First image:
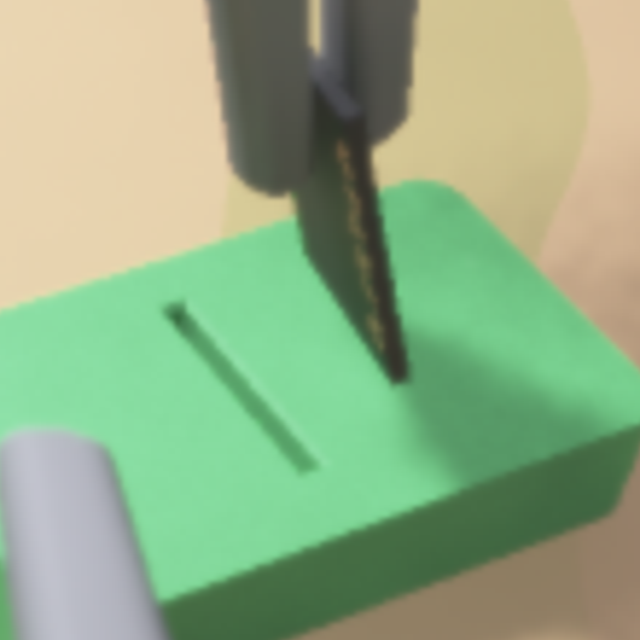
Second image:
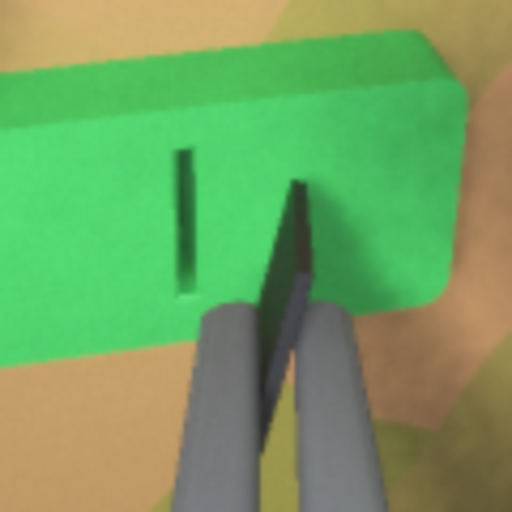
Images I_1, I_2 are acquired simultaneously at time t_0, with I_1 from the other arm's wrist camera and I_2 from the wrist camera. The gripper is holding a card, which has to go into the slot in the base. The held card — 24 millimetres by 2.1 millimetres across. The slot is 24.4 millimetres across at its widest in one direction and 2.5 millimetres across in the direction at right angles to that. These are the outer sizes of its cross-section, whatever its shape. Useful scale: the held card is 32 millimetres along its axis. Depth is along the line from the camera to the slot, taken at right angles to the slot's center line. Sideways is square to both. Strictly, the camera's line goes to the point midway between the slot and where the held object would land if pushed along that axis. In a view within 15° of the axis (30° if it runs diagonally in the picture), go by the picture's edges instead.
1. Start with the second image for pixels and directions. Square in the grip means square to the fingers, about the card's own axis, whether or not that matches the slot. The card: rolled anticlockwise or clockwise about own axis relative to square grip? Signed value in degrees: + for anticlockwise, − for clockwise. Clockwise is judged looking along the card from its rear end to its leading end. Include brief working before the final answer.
Across its leading end, its midline runs from (269, 259) to (284, 263)
Square in the fingers, that would run from (268, 261) to (284, 261)
So it's rolled about 15° clockwise
Answer: -15

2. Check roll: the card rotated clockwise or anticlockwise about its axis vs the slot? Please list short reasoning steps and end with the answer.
Across its leading end, its midline runs from (269, 259) to (284, 263)
Matched to the slot, that would run from (268, 261) to (284, 261)
So it's rolled about 15° clockwise
Answer: clockwise

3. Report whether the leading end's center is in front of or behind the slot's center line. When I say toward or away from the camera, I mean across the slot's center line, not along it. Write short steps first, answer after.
The second image: leading end at (276, 261), slot at (188, 227)
The first image: leading end at (355, 315), slot at (242, 384)
Let g be the gap along the axis, d the offset away from the second image's camera, and s the offset to the right in the second image
s ≈ 9.5 mm
In the second image it looks 8.3 mm out along the axis: 0.6 g + 0.8 d - 0.03 s = 8.3
In the first image it looks 9.6 mm out along the axis: 0.72 g - 0.33 d + 0.61 s = 9.6
Solving: g = 7.6 mm, d = 5.0 mm
Answer: behind

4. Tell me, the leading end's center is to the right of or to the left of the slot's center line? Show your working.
Leading end at (276, 261), slot at (188, 227)
Gap along the axis ≈ 7.6 mm
Pushed straight in, it lands at (263, 229)
Its miss has a component of 69.1 px to the right
Scale that way ≈ 7.25 px/mm
Offset = 69.1 / 7.25 = 9.5 mm
Answer: right

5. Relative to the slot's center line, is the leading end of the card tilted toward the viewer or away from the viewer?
away

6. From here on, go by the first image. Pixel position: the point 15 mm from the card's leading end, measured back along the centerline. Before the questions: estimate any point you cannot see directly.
(333, 197)

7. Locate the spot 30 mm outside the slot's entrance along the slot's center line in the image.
(302, 162)

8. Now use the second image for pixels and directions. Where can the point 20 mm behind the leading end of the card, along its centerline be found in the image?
(277, 323)

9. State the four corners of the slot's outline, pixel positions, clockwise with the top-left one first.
(177, 153), (195, 151), (198, 295), (181, 298)

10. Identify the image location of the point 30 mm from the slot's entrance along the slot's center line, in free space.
(238, 369)

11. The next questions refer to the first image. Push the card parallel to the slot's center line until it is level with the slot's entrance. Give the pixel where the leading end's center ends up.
(339, 368)

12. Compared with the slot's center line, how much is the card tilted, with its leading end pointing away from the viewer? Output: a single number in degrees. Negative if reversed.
0
